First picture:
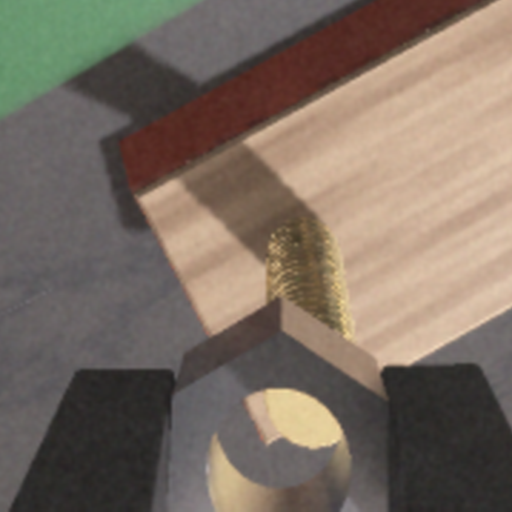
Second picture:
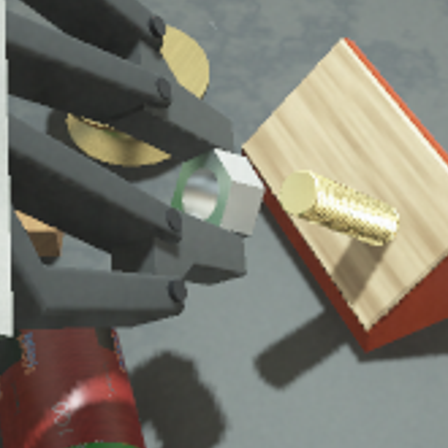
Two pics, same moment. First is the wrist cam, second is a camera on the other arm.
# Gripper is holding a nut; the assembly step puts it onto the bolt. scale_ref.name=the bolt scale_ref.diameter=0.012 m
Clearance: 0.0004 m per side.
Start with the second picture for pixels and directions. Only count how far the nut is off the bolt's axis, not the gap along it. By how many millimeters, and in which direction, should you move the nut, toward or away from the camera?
4 mm toward the camera
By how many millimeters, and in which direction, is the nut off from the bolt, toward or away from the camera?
4 mm away from the camera
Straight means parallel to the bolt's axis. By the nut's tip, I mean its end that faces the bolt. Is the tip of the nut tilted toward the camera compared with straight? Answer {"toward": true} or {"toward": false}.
{"toward": true}
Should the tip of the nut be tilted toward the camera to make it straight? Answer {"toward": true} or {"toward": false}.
{"toward": false}
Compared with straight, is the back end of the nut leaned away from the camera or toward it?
Away from the camera
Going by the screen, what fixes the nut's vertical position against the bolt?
Bring it higher
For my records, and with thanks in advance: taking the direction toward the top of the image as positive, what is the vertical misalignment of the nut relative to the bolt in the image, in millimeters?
-8 mm
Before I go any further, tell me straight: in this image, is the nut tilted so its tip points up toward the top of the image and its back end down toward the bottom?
Yes
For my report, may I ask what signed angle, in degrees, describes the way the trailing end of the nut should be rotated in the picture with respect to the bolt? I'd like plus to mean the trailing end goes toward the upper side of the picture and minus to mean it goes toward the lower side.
+5°
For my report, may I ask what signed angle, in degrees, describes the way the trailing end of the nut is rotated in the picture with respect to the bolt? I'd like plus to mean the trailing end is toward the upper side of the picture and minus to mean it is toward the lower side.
-5°
